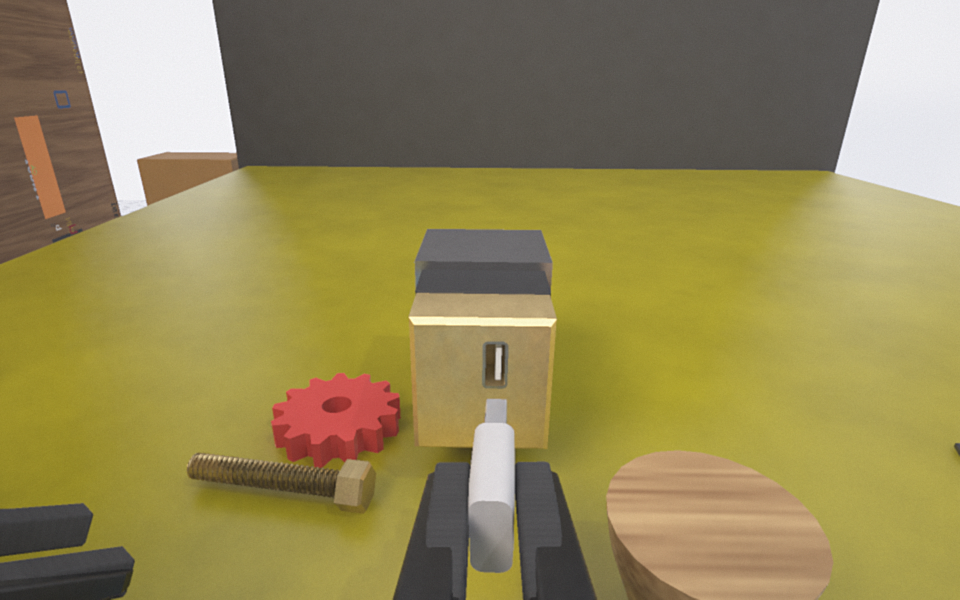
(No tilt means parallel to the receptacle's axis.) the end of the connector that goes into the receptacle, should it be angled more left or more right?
left
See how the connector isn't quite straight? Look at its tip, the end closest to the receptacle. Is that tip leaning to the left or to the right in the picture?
Right
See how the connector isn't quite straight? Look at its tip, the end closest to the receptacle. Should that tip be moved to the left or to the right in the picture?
Left
